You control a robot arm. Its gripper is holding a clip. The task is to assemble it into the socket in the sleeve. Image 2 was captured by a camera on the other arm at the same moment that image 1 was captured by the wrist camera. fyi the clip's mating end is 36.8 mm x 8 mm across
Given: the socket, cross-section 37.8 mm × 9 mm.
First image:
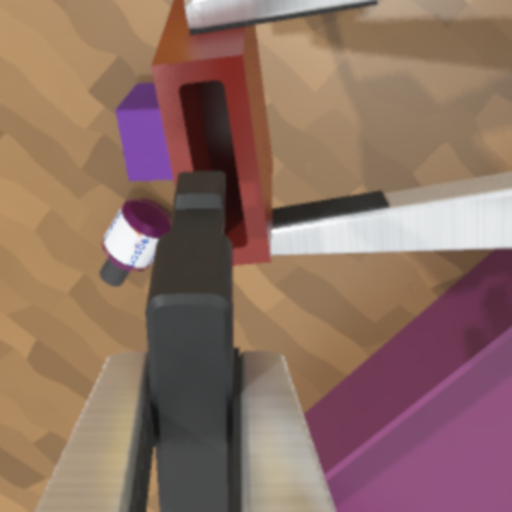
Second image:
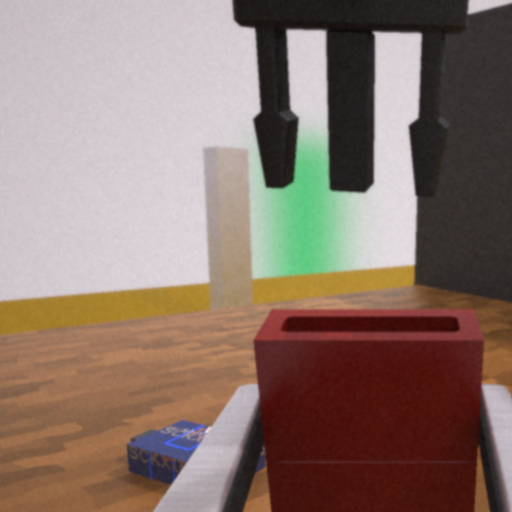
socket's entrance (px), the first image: (214, 169)
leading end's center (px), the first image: (203, 256)
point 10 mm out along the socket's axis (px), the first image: (211, 192)
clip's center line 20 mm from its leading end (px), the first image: (199, 318)
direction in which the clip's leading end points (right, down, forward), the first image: [0.00, -0.51, 0.86]
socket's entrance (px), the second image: (370, 323)
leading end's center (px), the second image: (352, 188)
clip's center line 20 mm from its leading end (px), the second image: (351, 78)
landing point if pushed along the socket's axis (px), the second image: (356, 322)
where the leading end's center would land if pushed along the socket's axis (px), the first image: (213, 184)
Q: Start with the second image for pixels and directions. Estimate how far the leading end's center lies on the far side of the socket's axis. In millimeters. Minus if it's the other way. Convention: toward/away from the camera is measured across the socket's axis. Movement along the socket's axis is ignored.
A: 1.0
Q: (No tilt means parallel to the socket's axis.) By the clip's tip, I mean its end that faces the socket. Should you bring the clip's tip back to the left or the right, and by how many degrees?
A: The right, 1.5°
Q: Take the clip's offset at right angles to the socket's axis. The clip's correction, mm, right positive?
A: 3.1 mm
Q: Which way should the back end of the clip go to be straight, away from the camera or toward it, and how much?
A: Away from the camera, 2.6 degrees.
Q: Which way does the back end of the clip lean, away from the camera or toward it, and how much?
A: Toward the camera, 2.6 degrees.
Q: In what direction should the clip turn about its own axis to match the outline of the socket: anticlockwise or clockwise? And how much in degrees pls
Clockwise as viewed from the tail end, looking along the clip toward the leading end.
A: 7.3° anticlockwise
